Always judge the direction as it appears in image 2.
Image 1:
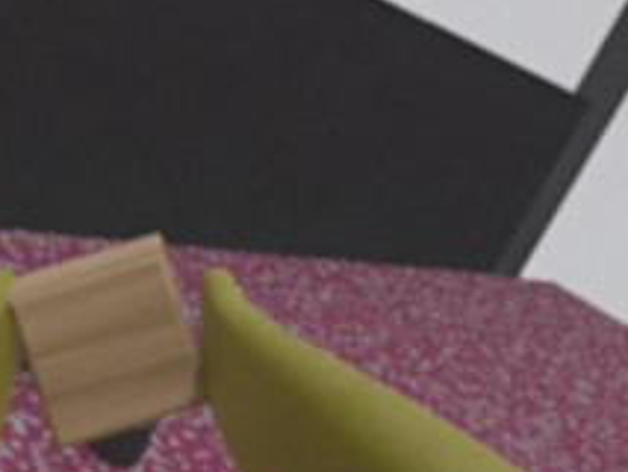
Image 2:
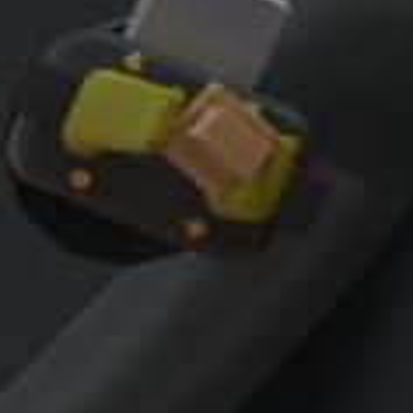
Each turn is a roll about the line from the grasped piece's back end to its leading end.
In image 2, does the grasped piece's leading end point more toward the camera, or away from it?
Toward
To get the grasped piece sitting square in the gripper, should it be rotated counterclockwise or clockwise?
Counterclockwise
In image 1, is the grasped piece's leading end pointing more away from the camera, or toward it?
Away
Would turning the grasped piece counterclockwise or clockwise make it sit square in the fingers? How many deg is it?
18° counterclockwise
